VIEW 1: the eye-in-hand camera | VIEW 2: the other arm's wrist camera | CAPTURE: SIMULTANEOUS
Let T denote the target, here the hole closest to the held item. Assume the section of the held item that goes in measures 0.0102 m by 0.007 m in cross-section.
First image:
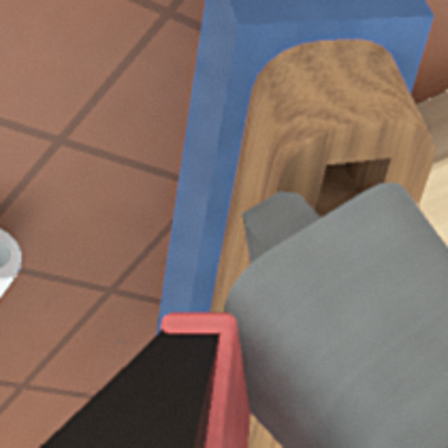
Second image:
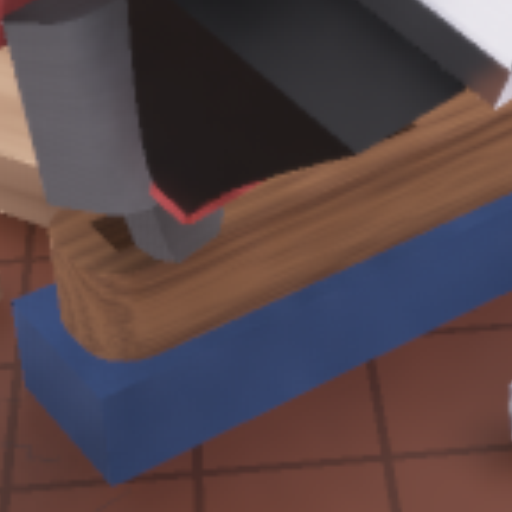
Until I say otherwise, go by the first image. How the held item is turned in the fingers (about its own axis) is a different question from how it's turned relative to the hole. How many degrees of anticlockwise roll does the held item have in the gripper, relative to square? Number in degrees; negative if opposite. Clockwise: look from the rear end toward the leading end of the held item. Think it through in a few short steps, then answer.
Across its leading end, its midline runs from (245, 234) to (282, 212)
Square in the fingers, that would run from (245, 234) to (282, 213)
So it's rolled about 2° anticlockwise
=> 2
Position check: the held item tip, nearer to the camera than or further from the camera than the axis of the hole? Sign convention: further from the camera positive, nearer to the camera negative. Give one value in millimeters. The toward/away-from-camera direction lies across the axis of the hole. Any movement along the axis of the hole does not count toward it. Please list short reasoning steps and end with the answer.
The first image: leading end at (264, 223), hole at (350, 194)
The second image: leading end at (186, 246), hole at (140, 221)
Let g be the gap along the axis, d the offset away from the first image's camera, and s the offset to the right in the first image
s ≈ -10.7 mm
In the first image it looks -0.8 mm out along the axis: 0.8 g + 0.6 d + 0.03 s = -0.8
In the second image it looks 5.7 mm across the axis (right is positive): 0.66 d - 0.75 s = 5.7
Solving: g = 2.0 mm, d = -3.5 mm
=> -3.5
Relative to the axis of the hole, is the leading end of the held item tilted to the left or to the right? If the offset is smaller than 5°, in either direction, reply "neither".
Left
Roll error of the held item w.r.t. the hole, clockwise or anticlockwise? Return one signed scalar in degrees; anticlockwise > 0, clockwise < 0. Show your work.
Across its leading end, its midline runs from (245, 234) to (282, 212)
Matched to the hole, that would run from (245, 231) to (282, 216)
So it's rolled about 13° anticlockwise
=> 13
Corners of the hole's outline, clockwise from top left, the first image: (326, 164), (391, 157), (372, 222), (309, 230)
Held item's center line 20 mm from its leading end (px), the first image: (365, 345)
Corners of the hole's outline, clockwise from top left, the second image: (88, 222), (161, 193), (192, 220), (118, 251)
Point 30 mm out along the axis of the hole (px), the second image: (119, 31)
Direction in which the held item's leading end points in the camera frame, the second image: [0.30, 0.87, 0.39]
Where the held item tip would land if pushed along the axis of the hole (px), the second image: (188, 258)
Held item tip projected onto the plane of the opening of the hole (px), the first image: (260, 209)
